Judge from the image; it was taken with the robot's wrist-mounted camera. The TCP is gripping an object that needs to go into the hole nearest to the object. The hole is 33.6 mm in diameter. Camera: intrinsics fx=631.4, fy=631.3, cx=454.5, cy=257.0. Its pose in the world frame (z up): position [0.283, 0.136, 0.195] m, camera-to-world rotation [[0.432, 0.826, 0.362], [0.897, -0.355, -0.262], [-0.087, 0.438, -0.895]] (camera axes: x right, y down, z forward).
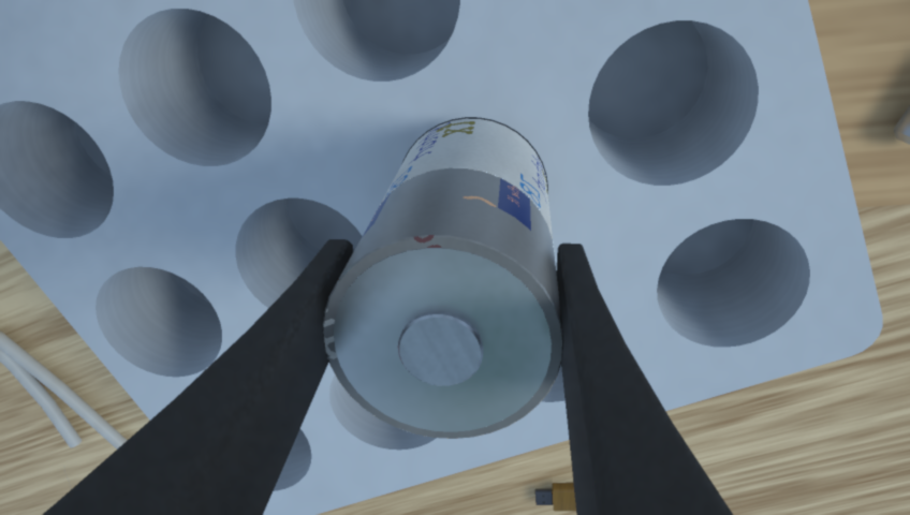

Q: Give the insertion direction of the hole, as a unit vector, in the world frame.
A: [0.00, 0.00, -1.00]
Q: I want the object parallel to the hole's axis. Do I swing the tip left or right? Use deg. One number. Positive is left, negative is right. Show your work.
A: Tip at [472, 191]
50 mm back along its center line: [449, 305]
If it were straight, that would be at [451, 306]
The difference has a component of 2.1 px left
At about 6.6 px/mm, that's 2.1 / 6.6 = 0.3 mm
Its back end leans asin(0.3 / 50) = 0° that way
So: 0
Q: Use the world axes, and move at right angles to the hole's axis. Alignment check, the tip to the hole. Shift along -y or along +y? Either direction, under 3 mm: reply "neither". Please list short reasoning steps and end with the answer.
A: Move right ≈ 0.0 mm, along [0.57, 0.82, 0.00]
Move farther from the camera ≈ 0.1 mm, along [0.82, -0.57, 0.00]
y: 0.0 × 0.82 + 0.1 × -0.57 = -0.1 mm
So: neither
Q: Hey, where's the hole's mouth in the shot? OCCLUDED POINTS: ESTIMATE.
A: [472, 192]
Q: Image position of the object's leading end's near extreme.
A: [485, 119]
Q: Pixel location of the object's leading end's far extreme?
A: [460, 257]
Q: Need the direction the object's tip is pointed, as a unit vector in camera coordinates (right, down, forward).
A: [0.09, -0.44, 0.89]
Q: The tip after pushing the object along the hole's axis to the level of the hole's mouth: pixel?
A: [472, 191]
